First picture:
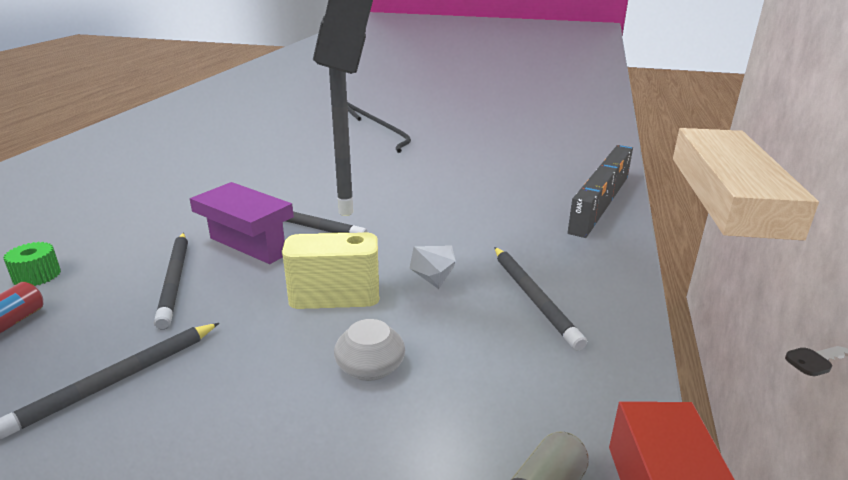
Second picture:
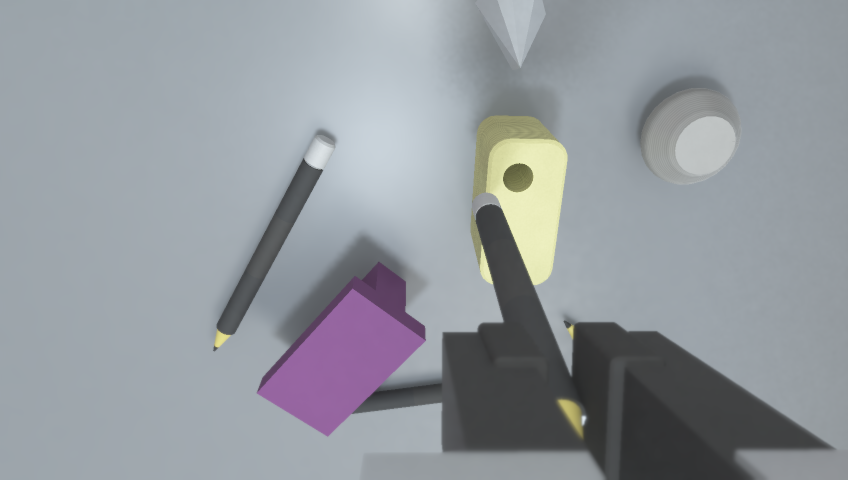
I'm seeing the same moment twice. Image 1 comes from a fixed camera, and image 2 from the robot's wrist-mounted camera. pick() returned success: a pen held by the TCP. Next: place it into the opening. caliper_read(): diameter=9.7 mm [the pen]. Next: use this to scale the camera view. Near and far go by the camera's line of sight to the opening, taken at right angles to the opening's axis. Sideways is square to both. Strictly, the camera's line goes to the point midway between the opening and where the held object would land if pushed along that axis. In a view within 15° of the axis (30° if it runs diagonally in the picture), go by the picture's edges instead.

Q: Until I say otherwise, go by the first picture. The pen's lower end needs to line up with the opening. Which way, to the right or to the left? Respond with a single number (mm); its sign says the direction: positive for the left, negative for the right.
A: -5.0

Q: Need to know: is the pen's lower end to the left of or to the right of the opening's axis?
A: left
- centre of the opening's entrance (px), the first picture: [355, 239]
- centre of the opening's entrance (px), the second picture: [518, 177]
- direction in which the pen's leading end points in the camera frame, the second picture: [-0.01, -0.42, 0.91]
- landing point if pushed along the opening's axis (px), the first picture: [347, 230]

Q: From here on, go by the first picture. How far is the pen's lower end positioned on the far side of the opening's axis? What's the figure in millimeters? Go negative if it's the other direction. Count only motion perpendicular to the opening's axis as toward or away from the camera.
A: 13.6

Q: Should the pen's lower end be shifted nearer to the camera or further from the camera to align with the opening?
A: nearer
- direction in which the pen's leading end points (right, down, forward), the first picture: [0.00, 0.88, 0.48]
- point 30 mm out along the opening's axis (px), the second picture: [534, 207]
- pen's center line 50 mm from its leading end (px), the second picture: [507, 270]
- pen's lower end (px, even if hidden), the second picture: [485, 204]
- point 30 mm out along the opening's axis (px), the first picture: [353, 197]
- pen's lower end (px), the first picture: [346, 213]
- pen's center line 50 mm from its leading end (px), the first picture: [341, 140]
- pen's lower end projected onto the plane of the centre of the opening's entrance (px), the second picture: [481, 192]
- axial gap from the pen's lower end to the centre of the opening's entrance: 12.8 mm
